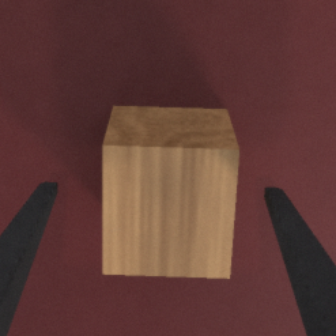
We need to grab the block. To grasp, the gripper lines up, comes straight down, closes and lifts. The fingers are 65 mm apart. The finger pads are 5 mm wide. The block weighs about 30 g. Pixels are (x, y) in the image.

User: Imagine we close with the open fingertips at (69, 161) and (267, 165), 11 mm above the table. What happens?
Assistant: It's held firmly, and lifts cleanly.
